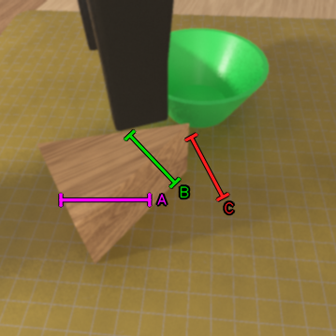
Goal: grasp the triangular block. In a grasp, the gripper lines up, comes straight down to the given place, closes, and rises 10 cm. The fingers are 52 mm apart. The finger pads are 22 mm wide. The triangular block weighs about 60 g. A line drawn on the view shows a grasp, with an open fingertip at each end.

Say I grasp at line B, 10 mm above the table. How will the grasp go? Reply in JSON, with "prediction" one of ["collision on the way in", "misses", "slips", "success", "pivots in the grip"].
{"prediction": "success"}
